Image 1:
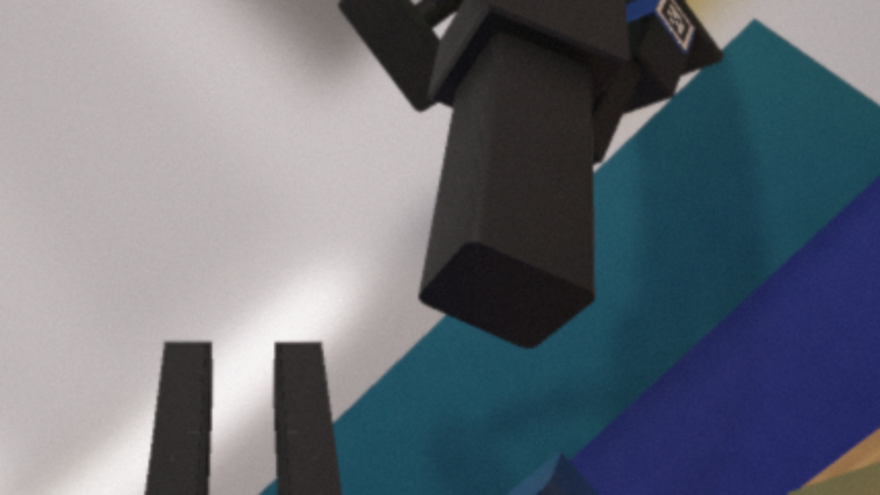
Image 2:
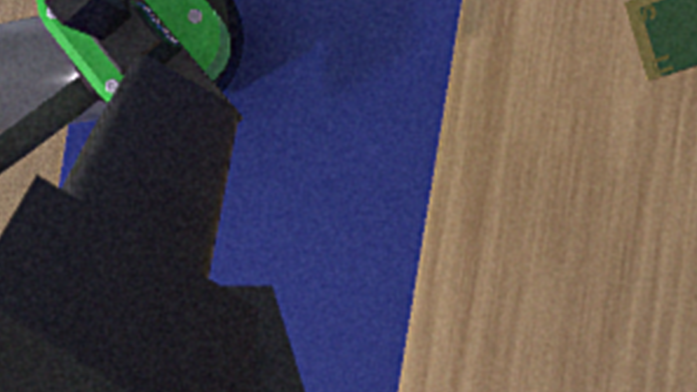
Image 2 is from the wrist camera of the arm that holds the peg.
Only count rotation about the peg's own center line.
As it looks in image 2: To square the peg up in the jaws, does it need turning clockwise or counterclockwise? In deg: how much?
counterclockwise, 26.2°

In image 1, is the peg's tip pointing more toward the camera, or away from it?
toward
